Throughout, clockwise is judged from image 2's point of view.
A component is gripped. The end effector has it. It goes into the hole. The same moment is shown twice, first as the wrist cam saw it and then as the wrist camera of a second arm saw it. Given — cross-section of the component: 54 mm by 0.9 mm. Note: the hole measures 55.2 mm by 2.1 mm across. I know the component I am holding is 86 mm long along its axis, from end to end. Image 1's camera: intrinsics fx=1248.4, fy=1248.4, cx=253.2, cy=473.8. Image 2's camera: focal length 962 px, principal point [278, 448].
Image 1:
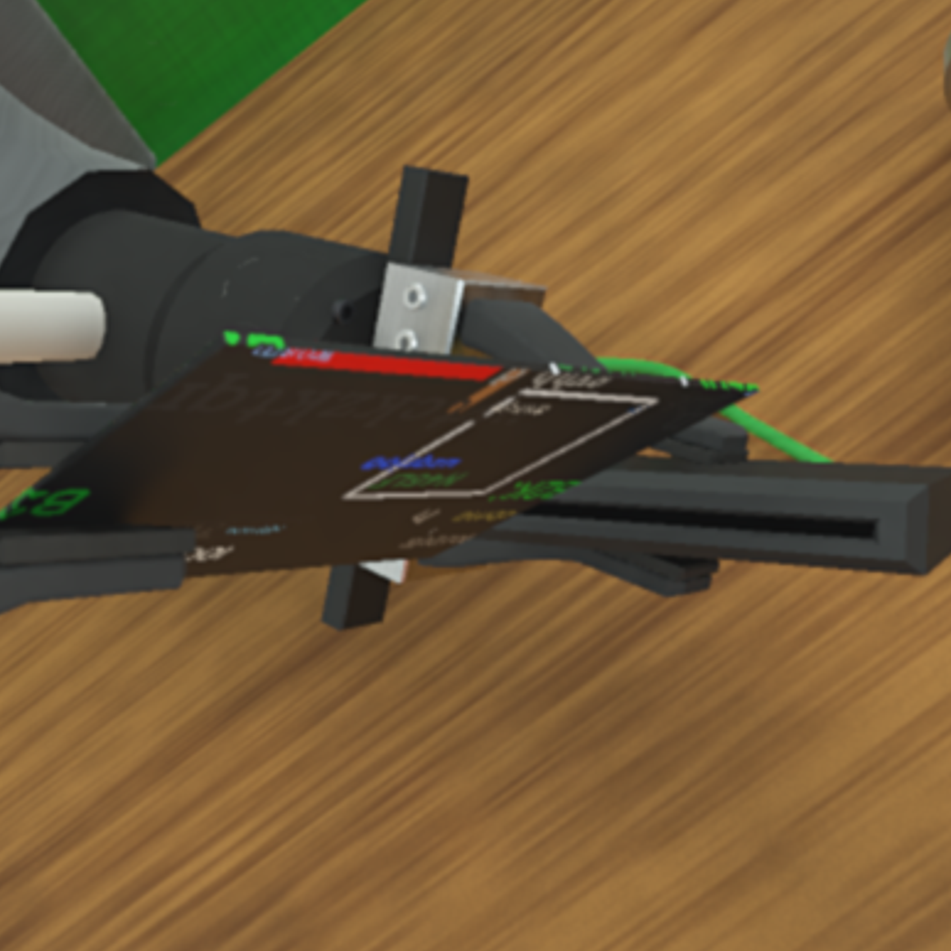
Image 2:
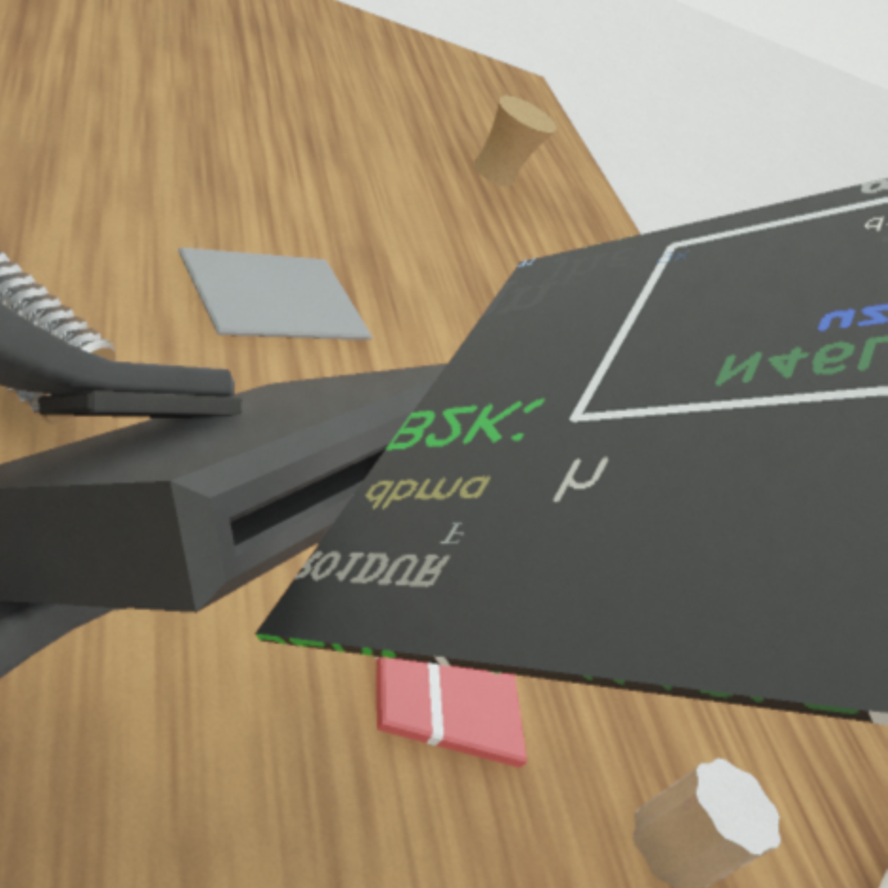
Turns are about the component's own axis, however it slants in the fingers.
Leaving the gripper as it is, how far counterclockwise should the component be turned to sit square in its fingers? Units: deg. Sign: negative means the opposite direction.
-25
